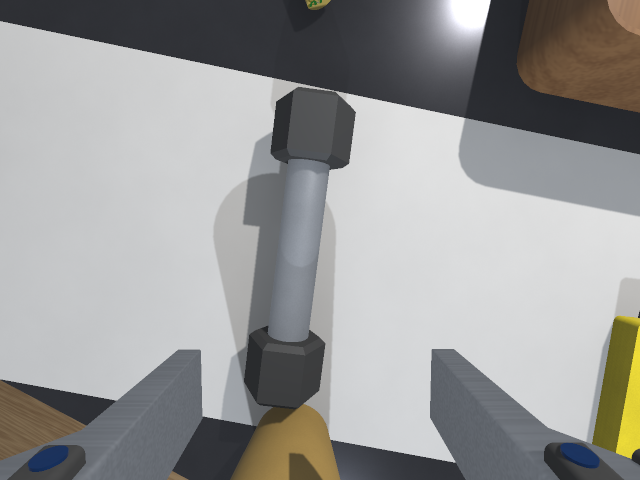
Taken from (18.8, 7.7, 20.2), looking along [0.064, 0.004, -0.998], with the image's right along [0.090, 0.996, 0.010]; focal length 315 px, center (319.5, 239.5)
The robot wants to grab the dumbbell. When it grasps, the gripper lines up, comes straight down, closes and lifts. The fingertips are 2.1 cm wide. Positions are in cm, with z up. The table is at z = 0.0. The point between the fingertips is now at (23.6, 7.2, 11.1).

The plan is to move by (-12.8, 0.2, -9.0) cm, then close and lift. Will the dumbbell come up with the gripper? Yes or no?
No

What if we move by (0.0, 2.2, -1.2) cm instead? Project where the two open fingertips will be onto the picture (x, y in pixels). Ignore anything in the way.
(281, 359) and (482, 358)

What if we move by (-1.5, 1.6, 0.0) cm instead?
(250, 331) and (480, 331)
